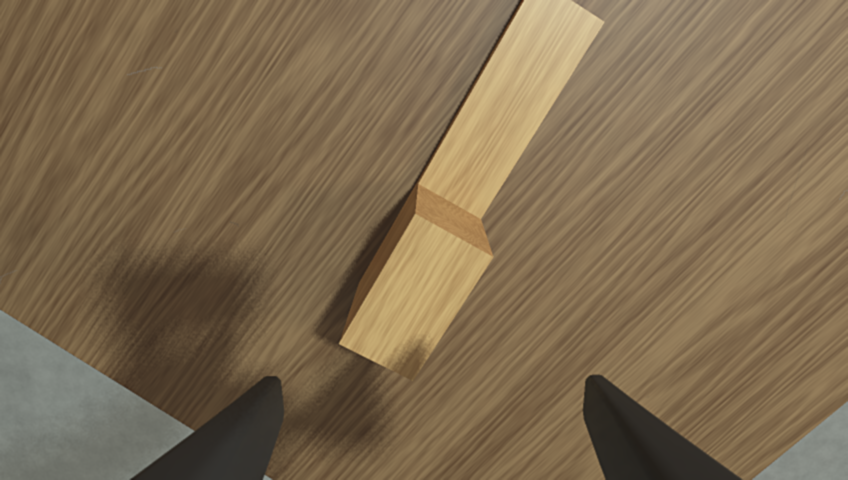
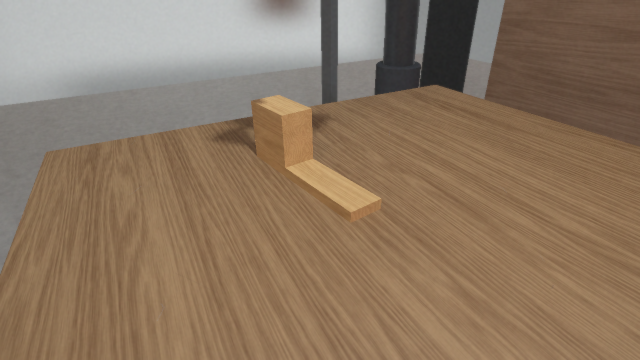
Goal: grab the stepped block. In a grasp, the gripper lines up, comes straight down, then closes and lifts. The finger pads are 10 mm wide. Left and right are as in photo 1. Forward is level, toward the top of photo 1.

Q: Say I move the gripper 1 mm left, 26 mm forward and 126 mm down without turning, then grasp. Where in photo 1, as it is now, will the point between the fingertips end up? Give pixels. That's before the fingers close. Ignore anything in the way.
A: (430, 162)

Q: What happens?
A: The fingers miss it, and close on air.

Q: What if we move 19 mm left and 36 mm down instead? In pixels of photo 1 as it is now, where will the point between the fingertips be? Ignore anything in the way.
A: (361, 317)

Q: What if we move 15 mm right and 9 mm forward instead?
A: (507, 358)
